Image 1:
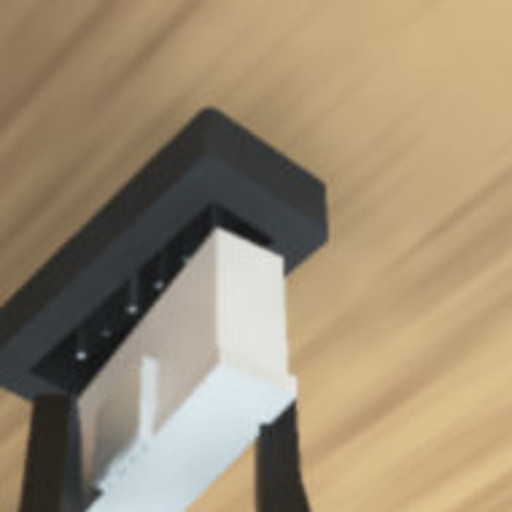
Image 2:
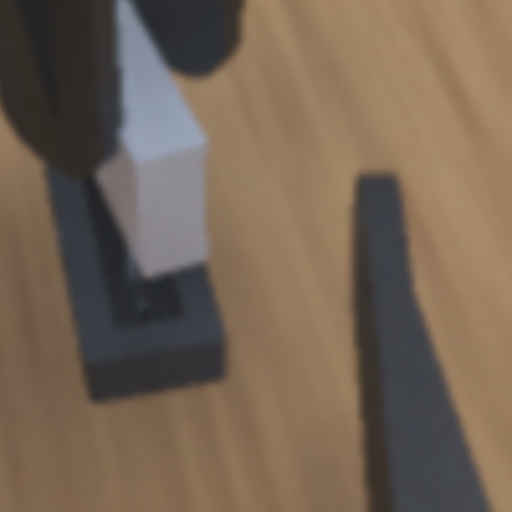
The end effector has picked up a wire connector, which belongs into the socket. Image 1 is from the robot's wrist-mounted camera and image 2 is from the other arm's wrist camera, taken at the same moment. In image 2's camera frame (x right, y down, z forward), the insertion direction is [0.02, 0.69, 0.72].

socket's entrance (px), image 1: (145, 308)
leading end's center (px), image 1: (168, 338)
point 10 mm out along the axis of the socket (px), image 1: (142, 387)
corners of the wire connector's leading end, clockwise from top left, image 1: (216, 225), (282, 255), (126, 434), (66, 411)
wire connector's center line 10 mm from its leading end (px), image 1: (166, 419)
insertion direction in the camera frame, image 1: [0.00, -0.77, 0.63]
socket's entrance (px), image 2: (126, 226)
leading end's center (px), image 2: (132, 181)
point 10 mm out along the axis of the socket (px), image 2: (120, 158)
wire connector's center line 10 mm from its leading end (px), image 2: (126, 111)
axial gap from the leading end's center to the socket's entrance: 4.6 mm
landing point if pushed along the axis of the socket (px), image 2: (134, 211)
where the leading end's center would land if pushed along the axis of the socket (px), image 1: (169, 303)
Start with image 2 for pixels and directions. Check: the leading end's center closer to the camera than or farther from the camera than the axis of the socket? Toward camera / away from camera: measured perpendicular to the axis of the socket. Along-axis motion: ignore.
farther
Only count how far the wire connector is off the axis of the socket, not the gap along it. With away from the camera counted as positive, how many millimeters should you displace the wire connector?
-2.2 mm
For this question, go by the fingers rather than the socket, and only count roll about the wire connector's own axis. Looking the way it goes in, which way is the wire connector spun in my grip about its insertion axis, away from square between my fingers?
Clockwise
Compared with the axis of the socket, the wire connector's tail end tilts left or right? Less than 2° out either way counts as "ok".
ok
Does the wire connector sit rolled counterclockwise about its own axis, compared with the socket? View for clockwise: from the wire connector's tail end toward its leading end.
yes
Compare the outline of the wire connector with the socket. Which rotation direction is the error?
Counterclockwise
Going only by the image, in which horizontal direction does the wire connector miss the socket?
Rightward
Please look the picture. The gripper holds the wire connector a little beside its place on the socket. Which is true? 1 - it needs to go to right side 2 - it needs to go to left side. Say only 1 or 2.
2
